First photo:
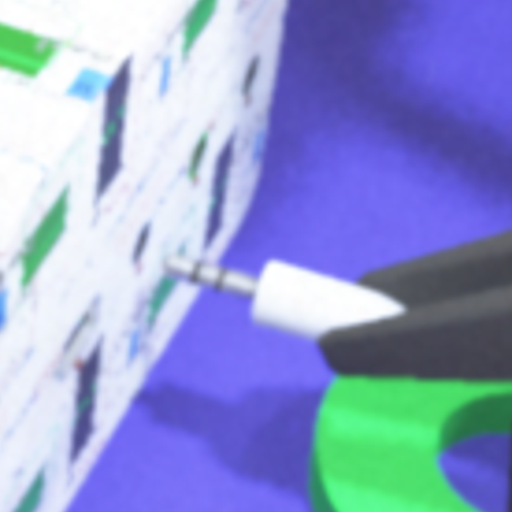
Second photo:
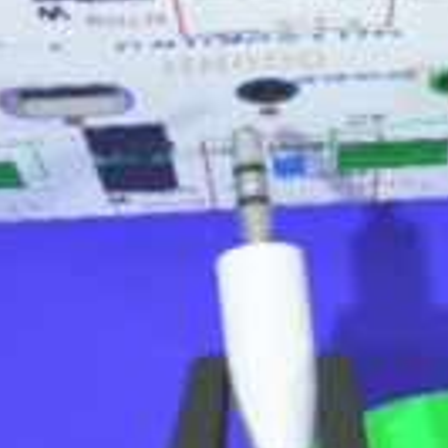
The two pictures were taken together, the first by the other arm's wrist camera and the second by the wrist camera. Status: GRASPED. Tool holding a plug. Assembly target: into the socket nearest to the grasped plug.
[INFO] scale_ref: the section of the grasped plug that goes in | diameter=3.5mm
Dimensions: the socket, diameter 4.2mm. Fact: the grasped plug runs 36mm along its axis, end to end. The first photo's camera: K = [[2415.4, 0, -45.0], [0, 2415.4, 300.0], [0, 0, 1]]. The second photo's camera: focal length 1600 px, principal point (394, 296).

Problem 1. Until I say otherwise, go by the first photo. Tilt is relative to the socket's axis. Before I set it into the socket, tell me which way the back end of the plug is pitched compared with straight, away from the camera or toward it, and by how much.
Away from the camera by 3°
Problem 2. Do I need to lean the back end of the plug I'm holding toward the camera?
Yes.
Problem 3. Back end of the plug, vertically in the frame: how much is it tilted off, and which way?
2°, up
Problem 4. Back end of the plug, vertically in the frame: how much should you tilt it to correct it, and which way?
2°, down
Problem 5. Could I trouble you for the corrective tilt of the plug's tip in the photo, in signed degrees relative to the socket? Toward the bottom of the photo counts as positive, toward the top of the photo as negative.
-2°
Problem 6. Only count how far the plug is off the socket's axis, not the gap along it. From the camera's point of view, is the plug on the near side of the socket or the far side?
The near side.
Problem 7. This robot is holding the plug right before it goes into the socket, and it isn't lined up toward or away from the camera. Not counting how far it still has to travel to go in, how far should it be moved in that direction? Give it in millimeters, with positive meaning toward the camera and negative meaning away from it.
-2.0 mm
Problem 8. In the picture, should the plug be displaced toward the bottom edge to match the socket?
No
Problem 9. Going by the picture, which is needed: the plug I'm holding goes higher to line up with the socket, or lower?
higher
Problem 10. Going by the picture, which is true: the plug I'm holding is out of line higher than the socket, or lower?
lower
